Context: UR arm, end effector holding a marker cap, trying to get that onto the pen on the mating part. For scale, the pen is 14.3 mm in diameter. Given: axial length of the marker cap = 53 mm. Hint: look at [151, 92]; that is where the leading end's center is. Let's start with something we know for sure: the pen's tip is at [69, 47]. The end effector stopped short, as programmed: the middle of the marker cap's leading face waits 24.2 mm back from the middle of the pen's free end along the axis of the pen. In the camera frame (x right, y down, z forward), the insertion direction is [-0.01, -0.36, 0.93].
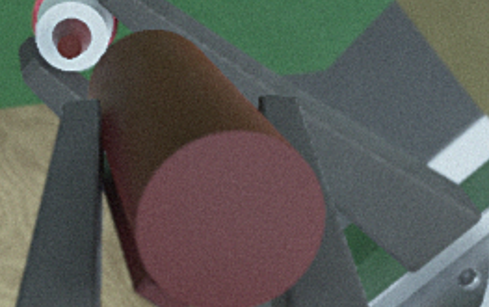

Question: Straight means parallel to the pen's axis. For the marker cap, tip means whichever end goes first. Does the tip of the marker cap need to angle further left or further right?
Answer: Further right

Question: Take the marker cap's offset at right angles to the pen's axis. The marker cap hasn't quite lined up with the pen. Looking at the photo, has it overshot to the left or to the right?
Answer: It has overshot to the right.

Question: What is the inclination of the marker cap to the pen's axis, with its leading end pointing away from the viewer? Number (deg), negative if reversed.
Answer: 6

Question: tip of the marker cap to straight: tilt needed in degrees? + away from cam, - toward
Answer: -6°

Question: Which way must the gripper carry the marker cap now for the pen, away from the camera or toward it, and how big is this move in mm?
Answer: Away from the camera, 1.9 mm.

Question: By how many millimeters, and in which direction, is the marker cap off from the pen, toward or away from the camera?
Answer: 1.9 mm toward the camera

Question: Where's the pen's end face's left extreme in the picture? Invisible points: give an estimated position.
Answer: [57, 46]

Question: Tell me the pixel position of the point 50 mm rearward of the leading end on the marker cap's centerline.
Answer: [225, 212]

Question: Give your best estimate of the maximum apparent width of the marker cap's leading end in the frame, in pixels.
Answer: 128 px

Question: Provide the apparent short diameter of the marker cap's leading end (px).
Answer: 122 px

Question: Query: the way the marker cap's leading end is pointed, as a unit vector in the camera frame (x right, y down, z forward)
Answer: [-0.14, -0.27, 0.95]

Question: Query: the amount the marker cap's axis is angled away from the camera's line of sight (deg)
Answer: 17°

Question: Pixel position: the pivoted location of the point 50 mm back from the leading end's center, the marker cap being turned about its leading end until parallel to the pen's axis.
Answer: [157, 254]

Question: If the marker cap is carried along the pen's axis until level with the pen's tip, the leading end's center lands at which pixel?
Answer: [150, 44]
